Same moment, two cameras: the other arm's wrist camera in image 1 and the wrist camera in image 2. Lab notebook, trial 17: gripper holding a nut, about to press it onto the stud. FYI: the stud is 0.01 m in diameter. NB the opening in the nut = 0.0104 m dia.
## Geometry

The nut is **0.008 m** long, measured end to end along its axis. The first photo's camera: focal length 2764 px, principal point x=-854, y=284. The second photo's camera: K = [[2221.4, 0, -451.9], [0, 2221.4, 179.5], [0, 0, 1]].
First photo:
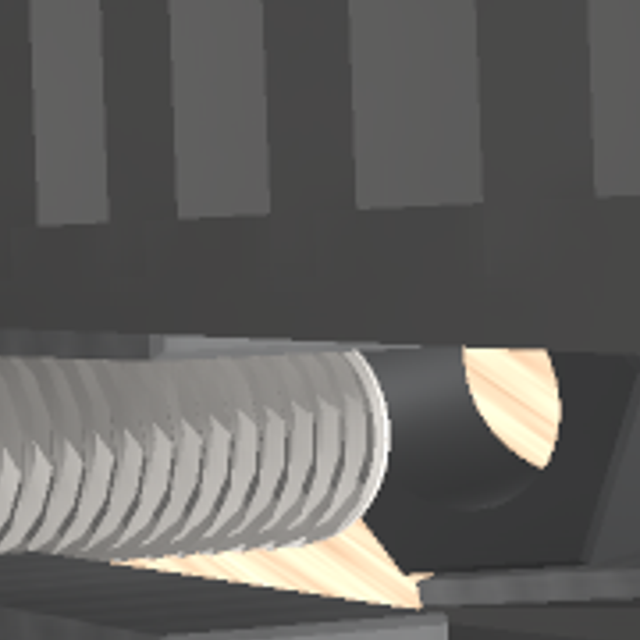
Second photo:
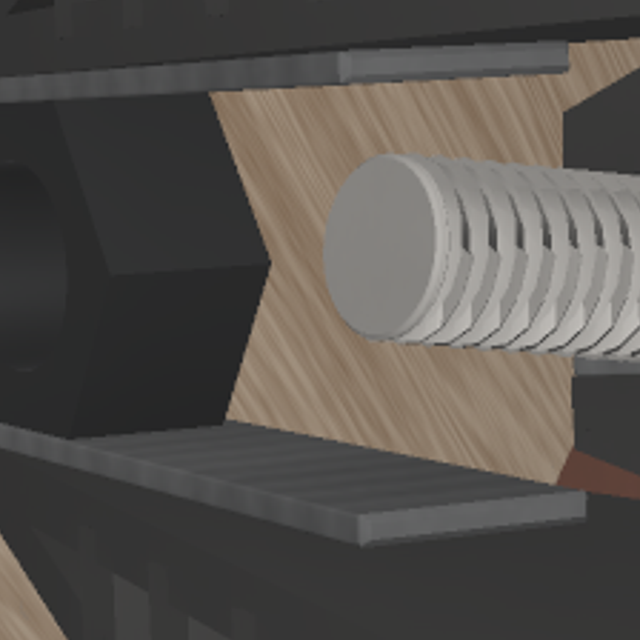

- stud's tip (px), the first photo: x=295, y=430
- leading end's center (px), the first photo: x=450, y=395
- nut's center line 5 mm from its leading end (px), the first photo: x=519, y=377
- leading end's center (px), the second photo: x=169, y=254
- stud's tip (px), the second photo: x=377, y=246
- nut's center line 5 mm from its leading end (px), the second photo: x=79, y=261
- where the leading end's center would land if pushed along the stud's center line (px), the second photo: x=364, y=270
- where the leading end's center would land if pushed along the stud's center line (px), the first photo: x=274, y=402
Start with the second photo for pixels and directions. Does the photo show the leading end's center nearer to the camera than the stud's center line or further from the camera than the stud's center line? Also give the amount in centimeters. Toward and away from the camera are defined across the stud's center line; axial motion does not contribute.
further, 0.09 cm
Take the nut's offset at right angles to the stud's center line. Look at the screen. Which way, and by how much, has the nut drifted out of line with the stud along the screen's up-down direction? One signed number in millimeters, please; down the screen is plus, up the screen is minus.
+1.3 mm
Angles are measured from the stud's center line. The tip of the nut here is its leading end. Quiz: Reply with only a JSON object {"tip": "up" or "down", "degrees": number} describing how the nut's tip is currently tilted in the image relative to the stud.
{"tip": "up", "degrees": 8}
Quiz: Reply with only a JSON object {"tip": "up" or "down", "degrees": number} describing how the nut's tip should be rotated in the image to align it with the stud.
{"tip": "down", "degrees": 8}
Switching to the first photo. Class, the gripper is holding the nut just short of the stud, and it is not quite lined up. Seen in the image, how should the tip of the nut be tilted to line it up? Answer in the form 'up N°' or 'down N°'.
up 8°
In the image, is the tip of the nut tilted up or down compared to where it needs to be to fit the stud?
down
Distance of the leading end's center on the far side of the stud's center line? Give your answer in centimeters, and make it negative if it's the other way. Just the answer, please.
0.10
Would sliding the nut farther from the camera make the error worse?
Yes
